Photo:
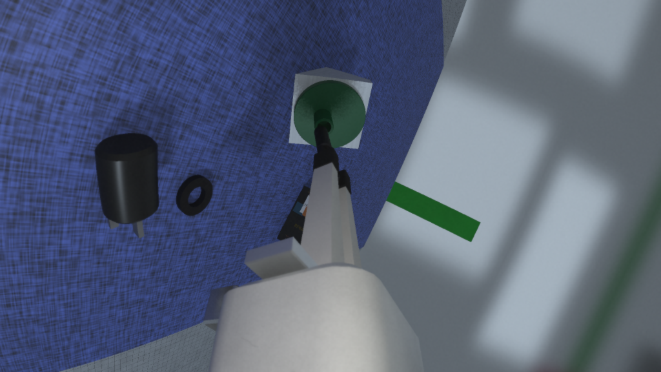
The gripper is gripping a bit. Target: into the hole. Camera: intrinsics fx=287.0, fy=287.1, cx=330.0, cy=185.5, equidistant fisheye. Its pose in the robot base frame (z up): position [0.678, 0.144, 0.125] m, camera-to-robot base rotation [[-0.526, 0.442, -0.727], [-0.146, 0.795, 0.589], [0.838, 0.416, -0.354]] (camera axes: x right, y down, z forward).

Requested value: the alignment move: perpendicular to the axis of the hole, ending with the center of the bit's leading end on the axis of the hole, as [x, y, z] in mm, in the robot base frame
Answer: [-2.3, -0.3, 3.0]
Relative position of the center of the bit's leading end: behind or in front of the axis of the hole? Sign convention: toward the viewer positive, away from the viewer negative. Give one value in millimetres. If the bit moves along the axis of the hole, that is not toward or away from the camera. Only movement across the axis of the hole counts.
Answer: +0.7
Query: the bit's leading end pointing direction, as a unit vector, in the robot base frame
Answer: [-0.78, 0.06, -0.62]
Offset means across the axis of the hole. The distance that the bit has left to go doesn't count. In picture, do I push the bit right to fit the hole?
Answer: Yes
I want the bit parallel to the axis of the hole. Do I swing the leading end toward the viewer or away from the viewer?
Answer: toward
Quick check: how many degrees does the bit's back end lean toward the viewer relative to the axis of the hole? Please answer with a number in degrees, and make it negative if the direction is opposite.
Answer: +3
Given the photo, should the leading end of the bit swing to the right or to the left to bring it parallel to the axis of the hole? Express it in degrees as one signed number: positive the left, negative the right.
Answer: -2
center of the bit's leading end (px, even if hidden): (320, 131)
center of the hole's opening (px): (324, 127)
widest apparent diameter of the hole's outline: 14 px
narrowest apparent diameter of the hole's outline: 13 px
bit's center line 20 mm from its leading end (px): (322, 141)
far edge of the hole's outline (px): (325, 133)
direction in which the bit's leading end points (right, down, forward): [-0.12, -0.56, 0.82]
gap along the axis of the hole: 8.9 mm
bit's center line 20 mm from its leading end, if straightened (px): (322, 142)
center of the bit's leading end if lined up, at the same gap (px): (324, 131)
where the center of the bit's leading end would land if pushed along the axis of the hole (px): (320, 127)
